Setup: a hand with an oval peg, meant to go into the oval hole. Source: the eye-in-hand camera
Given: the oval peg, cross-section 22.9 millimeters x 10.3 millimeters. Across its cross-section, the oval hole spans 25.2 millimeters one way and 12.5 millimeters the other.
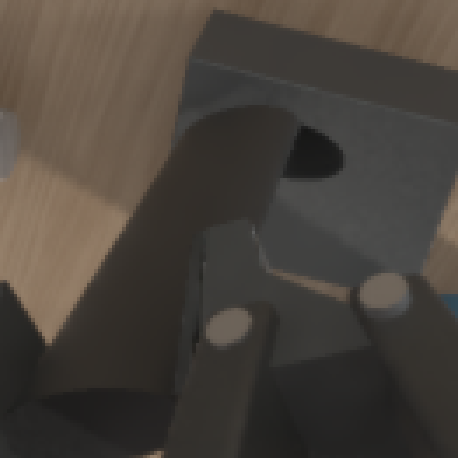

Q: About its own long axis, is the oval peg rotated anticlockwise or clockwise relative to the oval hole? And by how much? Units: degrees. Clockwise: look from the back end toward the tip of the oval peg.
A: 30 degrees anticlockwise

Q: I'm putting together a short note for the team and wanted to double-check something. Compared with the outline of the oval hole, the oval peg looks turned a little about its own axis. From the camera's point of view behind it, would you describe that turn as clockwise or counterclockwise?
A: Counterclockwise

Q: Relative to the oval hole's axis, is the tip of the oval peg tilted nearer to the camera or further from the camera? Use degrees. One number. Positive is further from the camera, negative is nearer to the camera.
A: 0

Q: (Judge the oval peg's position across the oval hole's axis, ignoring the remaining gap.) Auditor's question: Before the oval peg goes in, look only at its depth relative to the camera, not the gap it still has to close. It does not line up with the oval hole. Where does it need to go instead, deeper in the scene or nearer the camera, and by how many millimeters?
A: Deeper in the scene, 4 mm

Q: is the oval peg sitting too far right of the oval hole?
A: no

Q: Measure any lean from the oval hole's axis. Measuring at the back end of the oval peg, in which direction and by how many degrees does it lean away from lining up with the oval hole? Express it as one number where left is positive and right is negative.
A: +4°

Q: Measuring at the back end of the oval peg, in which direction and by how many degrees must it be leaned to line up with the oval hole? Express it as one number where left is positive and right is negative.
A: -4°
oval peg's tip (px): x=238, y=133
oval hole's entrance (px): x=280, y=148
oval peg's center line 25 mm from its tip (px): x=205, y=201
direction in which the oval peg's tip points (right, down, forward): [0.16, -0.42, 0.89]
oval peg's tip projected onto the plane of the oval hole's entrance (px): x=244, y=118
